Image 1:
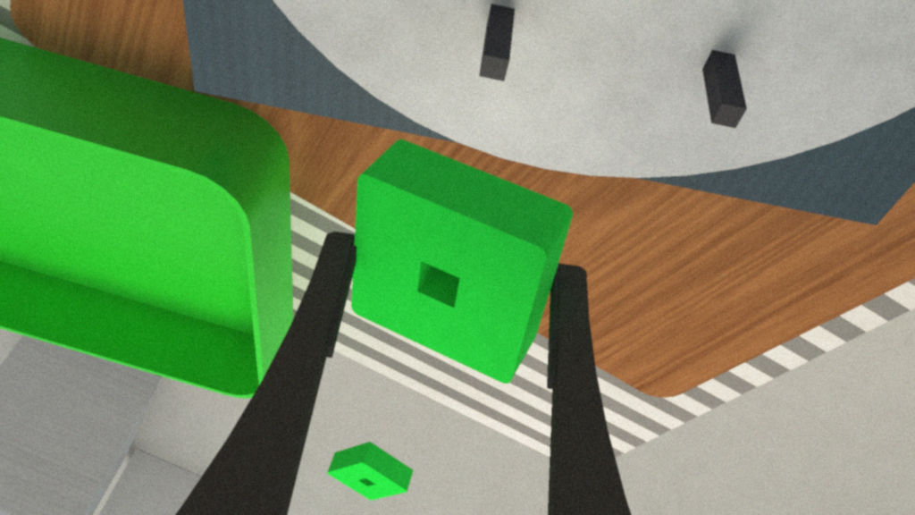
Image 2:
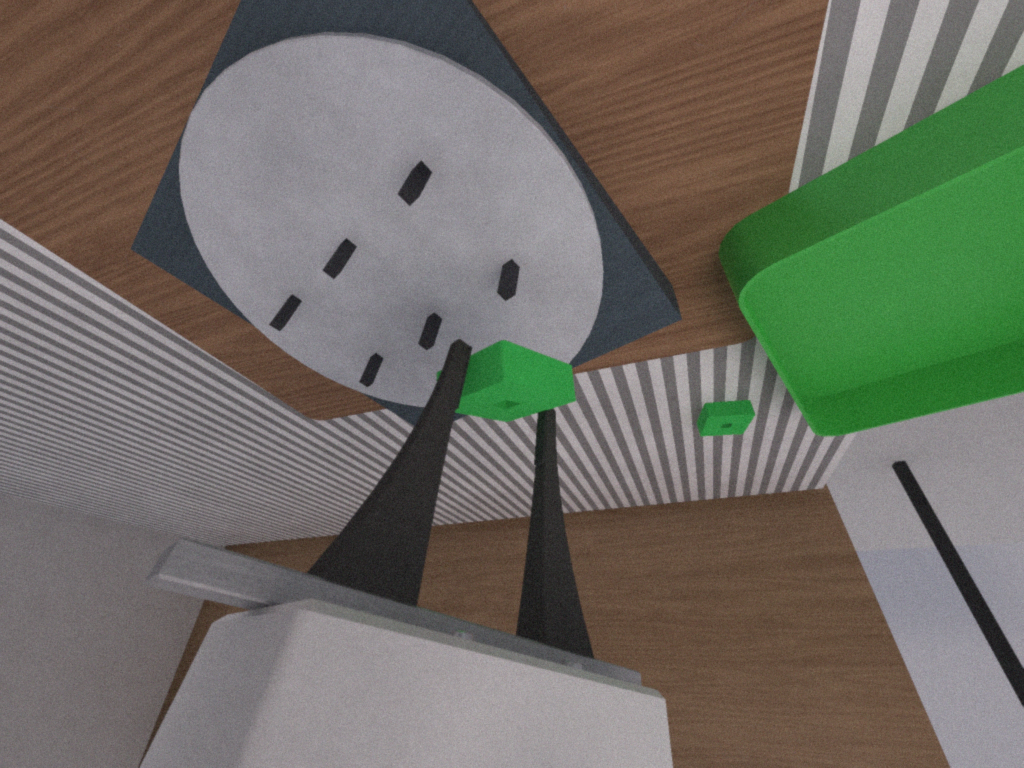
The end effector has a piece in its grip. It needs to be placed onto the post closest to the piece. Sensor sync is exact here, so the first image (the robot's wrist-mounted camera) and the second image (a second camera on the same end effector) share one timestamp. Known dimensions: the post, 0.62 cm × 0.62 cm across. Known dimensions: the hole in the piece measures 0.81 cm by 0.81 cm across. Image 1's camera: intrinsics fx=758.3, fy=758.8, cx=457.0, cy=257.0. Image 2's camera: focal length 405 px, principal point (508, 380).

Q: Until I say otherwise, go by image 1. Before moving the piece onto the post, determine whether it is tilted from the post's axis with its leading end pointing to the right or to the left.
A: right
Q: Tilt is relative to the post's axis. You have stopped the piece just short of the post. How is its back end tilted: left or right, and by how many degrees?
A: Left, 21°
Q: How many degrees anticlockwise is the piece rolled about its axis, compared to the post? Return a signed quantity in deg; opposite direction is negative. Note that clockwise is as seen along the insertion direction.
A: +4
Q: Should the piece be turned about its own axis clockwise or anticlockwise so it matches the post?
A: clockwise
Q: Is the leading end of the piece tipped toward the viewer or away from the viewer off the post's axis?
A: away
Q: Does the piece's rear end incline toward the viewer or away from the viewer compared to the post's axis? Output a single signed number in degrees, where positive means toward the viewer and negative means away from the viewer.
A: +9
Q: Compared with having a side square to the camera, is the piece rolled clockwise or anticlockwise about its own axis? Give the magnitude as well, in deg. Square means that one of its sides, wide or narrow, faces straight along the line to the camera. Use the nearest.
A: 20 degrees anticlockwise
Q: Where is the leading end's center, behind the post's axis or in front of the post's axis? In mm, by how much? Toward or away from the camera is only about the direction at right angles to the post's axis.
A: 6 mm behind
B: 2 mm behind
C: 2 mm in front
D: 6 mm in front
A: A
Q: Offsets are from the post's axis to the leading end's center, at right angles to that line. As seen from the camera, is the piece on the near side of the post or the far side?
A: far
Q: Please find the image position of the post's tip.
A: (494, 68)
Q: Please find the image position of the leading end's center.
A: (469, 243)
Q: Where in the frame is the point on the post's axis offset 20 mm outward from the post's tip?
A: (487, 122)
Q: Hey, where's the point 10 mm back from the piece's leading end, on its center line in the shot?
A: (447, 272)
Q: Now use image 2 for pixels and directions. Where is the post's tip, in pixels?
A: (506, 293)
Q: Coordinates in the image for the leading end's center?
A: (504, 369)
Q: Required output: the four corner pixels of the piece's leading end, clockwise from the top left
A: (434, 372), (503, 338), (573, 365), (505, 391)
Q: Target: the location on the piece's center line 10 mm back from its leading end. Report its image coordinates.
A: (505, 394)
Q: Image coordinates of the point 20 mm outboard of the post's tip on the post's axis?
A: (501, 322)
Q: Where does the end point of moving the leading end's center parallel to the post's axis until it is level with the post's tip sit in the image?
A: (516, 287)
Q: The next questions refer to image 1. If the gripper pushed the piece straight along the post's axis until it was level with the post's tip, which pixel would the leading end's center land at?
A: (489, 89)
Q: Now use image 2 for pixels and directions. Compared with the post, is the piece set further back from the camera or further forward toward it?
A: Further forward
